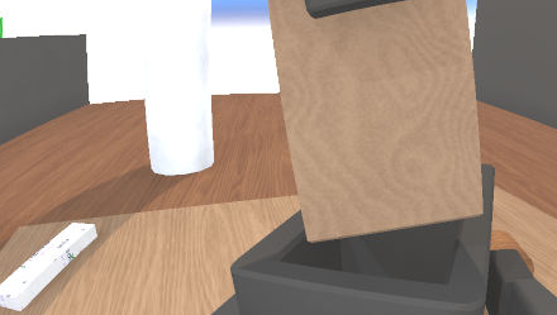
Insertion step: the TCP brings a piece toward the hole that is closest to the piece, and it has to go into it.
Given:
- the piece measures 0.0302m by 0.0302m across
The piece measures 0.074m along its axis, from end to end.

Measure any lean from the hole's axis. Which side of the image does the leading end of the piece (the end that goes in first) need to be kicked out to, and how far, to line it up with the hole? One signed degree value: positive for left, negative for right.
6°
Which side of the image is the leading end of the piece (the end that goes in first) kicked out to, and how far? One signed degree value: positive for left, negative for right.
-6°
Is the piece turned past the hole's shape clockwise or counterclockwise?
counterclockwise
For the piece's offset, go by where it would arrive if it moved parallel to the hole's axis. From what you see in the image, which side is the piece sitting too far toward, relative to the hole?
The right
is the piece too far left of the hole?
no
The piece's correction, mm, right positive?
-2 mm
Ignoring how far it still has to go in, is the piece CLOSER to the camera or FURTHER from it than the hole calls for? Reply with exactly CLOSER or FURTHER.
CLOSER
